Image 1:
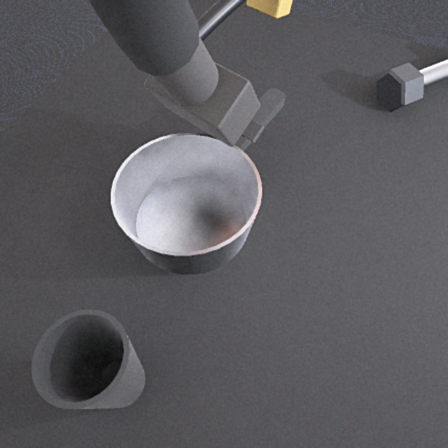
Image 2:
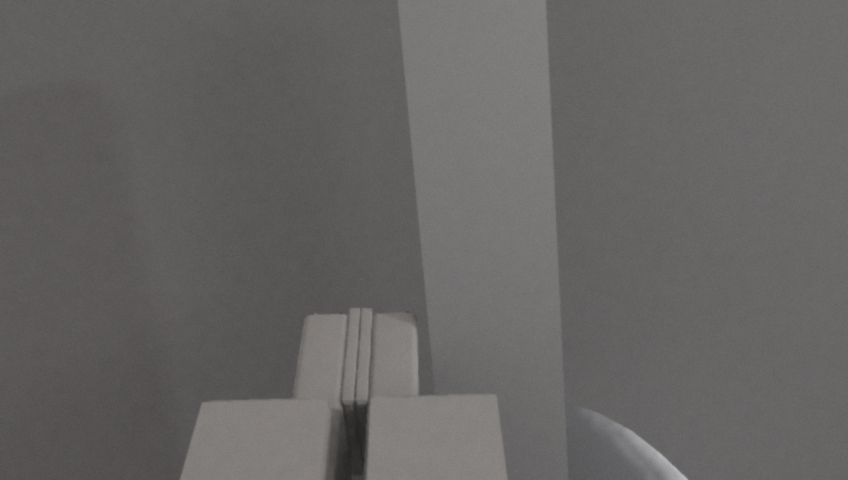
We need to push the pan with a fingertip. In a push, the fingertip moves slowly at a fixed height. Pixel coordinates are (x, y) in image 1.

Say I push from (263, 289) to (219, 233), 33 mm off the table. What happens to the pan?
It slides along with almost no turn.
